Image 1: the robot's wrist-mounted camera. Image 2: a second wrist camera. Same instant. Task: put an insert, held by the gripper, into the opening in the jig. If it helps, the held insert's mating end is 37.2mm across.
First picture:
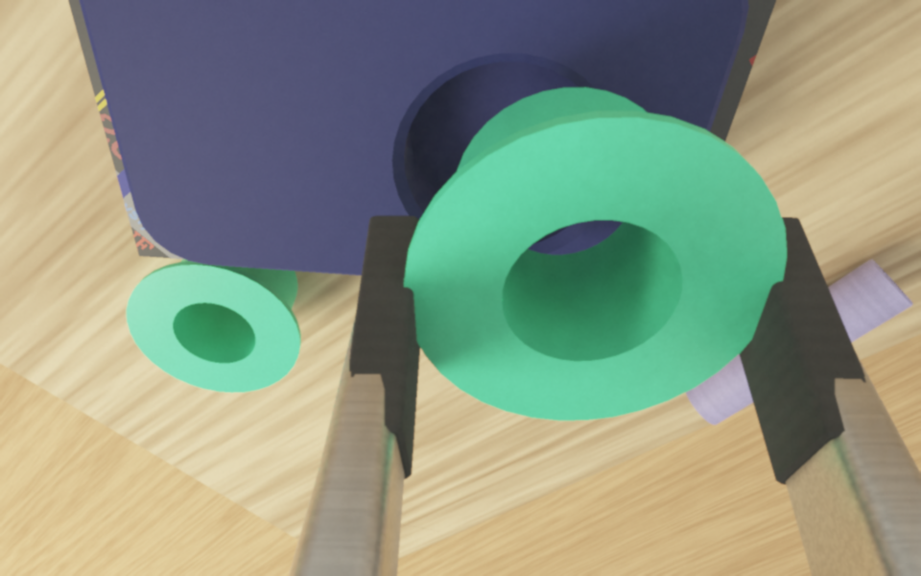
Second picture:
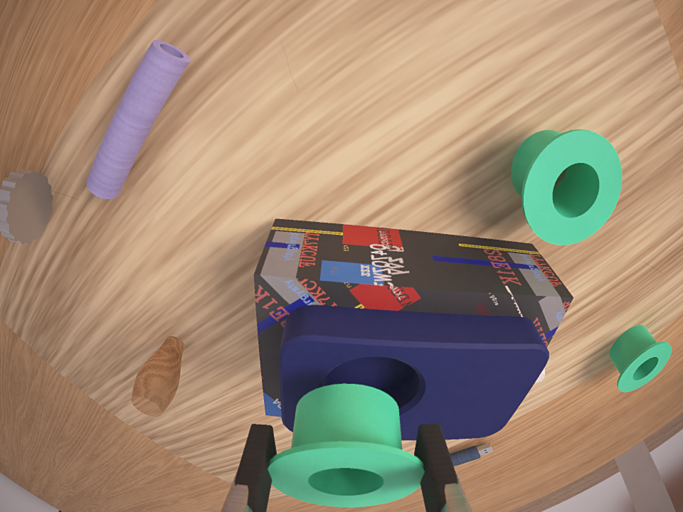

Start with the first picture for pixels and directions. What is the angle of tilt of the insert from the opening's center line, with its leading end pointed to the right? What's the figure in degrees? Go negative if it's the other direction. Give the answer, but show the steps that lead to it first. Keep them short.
Leading end at (563, 196)
20 mm back along its center line: (582, 264)
If it were straight, that would be at (580, 264)
The difference has a component of 1.9 px to the right
At about 7.08 px/mm, that's 1.9 / 7.08 = 0.3 mm
Its rear end leans asin(0.3 / 20) = 1° that way, so its leading end points to the left
=> -1
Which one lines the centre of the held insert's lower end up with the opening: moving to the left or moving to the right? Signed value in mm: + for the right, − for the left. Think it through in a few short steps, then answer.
Leading end at (563, 196), opening at (505, 169)
Gap along the axis ≈ 10.2 mm
Pushed straight in, it lands at (556, 168)
Its miss has a component of 50.3 px to the right
Scale that way ≈ 5.55 px/mm
Offset = 50.3 / 5.55 = 9.1 mm
=> -9.1
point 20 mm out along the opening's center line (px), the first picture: (511, 227)
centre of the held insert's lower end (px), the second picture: (347, 414)
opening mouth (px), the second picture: (371, 392)
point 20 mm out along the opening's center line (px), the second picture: (374, 437)
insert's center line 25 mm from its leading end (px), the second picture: (346, 476)
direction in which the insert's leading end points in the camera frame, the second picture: [0.03, -0.52, 0.85]
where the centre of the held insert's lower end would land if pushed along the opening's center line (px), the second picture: (347, 392)
